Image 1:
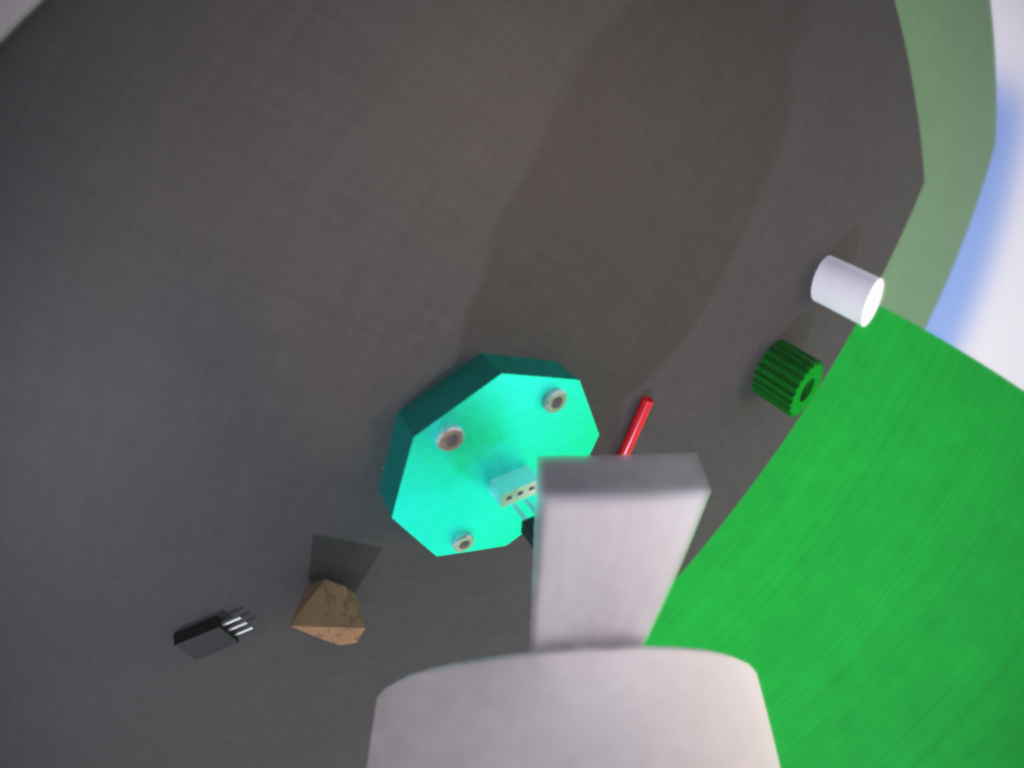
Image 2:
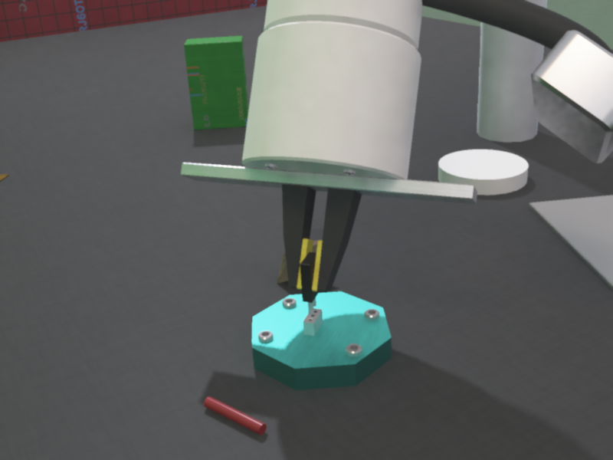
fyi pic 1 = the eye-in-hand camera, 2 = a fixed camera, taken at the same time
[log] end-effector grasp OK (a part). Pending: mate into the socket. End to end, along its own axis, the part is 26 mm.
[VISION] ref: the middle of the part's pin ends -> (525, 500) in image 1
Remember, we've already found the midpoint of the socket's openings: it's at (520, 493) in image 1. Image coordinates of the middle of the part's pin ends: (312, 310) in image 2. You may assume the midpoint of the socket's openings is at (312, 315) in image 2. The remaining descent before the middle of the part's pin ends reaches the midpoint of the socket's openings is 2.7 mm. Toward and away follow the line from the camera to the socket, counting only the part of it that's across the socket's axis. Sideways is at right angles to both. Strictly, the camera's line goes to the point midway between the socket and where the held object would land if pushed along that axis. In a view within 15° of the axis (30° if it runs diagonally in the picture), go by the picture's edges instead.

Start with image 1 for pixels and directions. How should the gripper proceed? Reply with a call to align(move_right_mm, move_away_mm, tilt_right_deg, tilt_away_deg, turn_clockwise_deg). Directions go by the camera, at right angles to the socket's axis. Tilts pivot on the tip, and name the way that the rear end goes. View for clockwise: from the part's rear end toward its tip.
align(0.0, 0.0, 0, 0, 0)
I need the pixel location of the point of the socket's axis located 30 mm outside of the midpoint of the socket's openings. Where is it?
(586, 573)
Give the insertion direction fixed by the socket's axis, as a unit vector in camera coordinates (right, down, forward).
[-0.50, -0.48, 0.72]
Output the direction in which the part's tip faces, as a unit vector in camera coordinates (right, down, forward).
[-0.50, -0.48, 0.71]
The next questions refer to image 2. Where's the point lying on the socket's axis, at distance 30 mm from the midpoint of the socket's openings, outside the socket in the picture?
(309, 254)
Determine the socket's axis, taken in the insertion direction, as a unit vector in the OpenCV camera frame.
[0.05, 0.91, 0.42]
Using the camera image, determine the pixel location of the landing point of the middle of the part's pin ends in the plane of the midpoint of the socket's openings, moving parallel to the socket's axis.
(312, 315)
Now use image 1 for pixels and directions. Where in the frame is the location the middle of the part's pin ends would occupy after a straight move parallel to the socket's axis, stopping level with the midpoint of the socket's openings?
(520, 493)
